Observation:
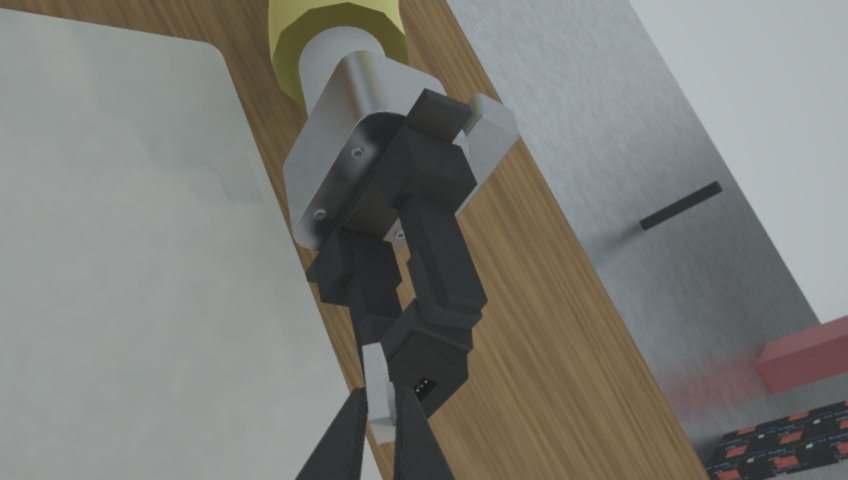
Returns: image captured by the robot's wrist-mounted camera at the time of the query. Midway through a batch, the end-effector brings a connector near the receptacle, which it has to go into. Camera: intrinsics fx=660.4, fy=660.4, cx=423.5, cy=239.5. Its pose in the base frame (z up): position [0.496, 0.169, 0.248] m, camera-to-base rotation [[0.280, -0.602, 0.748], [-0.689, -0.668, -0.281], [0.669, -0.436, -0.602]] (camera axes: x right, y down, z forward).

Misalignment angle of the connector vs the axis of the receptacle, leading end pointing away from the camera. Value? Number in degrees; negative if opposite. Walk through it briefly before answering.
Leading end at (374, 354)
20 mm back along its center line: (381, 417)
If it were straight, that would be at (370, 414)
The difference has a component of 3.2 px away from the camera
At about 2.37 px/mm, that's 3.2 / 2.37 = 1.4 mm
Its tail end leans asin(1.4 / 20) = 4° that way, so its leading end points toward the camera
Answer: -4
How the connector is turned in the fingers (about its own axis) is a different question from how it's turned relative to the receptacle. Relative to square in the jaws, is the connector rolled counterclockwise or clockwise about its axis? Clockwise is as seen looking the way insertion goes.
counterclockwise
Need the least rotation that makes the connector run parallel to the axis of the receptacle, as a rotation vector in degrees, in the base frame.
[-1, -3, -9]
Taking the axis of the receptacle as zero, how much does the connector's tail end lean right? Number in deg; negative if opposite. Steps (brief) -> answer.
Leading end at (374, 354)
20 mm back along its center line: (381, 417)
If it were straight, that would be at (370, 414)
The difference has a component of 11.8 px right
At about 3.9 px/mm, that's 11.8 / 3.9 = 3.0 mm
Its tail end leans asin(3.0 / 20) = 9° that way, so its leading end points left
Answer: 9
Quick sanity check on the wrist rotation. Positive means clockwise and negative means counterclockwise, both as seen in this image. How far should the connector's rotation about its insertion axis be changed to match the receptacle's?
39°
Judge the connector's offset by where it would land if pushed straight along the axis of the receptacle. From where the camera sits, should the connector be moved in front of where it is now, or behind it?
behind
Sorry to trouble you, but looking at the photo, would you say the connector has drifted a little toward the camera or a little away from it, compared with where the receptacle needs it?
toward
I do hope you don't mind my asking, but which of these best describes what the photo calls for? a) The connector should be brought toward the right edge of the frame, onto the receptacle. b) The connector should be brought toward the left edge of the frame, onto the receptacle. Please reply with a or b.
a
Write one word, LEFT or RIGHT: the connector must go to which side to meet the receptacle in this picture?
RIGHT
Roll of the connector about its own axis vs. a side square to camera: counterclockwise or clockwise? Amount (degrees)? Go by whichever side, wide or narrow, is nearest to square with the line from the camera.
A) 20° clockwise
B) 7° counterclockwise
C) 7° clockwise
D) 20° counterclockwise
B
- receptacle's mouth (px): (421, 390)
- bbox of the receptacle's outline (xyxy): [405, 377, 438, 402]
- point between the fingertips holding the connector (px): (383, 394)
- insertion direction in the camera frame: [0.00, -0.63, 0.78]
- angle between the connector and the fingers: 18°
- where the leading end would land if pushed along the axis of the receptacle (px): (376, 336)
